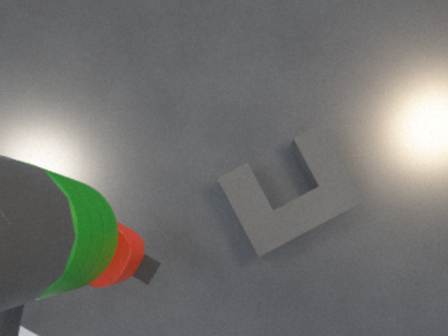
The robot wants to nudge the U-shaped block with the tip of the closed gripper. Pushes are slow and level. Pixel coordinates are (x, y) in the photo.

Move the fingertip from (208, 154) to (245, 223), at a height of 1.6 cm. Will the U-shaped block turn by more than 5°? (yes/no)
yes
